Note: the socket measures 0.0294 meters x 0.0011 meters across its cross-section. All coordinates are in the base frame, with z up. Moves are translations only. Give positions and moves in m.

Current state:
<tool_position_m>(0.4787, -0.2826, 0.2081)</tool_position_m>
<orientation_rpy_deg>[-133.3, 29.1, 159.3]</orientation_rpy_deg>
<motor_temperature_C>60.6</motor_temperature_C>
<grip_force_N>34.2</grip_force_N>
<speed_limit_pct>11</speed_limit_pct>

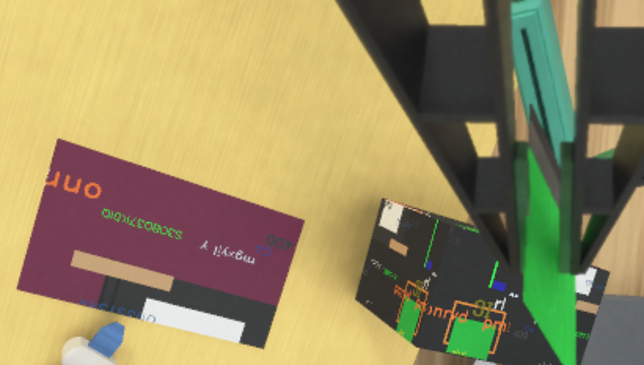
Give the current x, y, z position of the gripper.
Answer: (0.4787, -0.2826, 0.2081)
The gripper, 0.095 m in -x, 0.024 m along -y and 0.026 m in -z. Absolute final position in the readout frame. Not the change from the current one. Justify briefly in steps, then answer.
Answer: Now at (0.4787, -0.2826, 0.2081)
Move by (-0.0950, -0.0240, -0.0260)
x: 0.4787 - 0.0950 = 0.3837
y: -0.2826 - 0.0240 = -0.3066
z: 0.2081 - 0.0260 = 0.1821
=> (0.3837, -0.3066, 0.1821)
